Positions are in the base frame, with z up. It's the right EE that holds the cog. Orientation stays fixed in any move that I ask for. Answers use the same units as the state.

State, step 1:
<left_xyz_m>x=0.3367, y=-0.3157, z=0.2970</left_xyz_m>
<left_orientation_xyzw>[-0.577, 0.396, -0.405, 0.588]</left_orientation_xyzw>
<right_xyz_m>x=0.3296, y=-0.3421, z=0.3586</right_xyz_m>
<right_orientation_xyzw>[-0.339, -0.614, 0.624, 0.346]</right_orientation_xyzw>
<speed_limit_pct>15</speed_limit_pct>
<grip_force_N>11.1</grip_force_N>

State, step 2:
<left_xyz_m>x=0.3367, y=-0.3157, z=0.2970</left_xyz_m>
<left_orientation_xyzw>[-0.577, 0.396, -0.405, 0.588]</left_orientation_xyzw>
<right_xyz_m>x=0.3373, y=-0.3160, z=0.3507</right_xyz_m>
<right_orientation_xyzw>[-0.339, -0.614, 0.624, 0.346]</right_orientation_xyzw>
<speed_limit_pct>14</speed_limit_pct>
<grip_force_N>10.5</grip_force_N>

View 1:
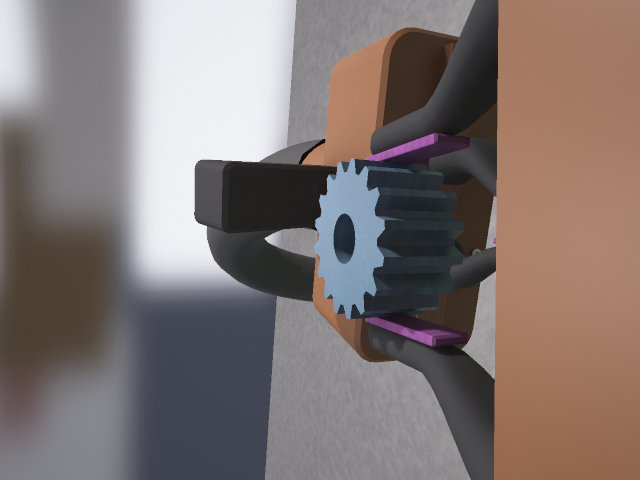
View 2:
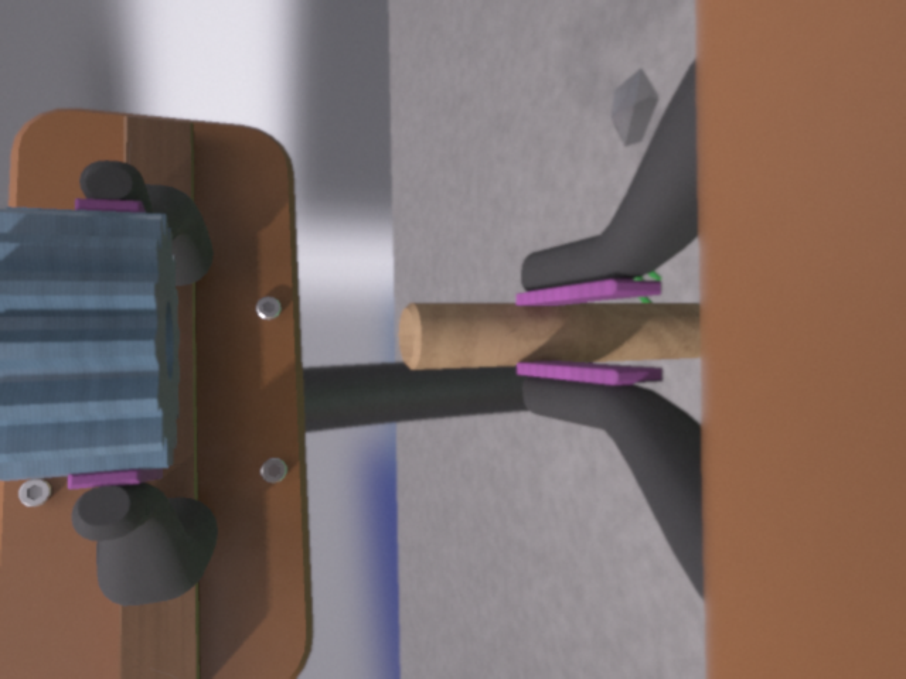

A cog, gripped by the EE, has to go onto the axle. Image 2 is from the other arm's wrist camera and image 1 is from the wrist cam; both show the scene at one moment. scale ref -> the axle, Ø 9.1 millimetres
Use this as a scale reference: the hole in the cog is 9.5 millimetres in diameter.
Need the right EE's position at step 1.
x=0.3296, y=-0.3421, z=0.3586
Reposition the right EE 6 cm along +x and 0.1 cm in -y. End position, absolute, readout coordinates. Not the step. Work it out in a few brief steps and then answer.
Now at x=0.3373, y=-0.3160, z=0.3507
Move by x=0.0600, y=-0.0010, z=0.0000
x: 0.3373 + 0.0600 = 0.3973
y: -0.3160 - 0.0010 = -0.3170
z: 0.3507 + 0.0000 = 0.3507
Final answer: x=0.3973, y=-0.3170, z=0.3507
